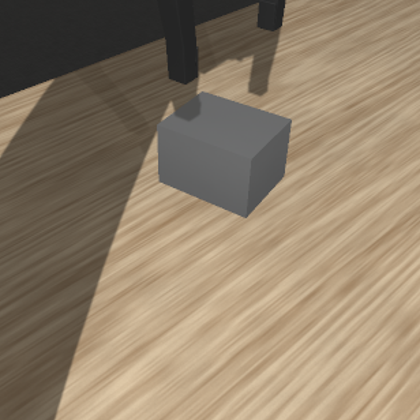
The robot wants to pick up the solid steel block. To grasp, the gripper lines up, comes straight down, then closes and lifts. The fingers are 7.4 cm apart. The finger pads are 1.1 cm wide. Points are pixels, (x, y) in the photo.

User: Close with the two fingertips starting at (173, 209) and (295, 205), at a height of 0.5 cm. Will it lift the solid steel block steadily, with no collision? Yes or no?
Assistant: No
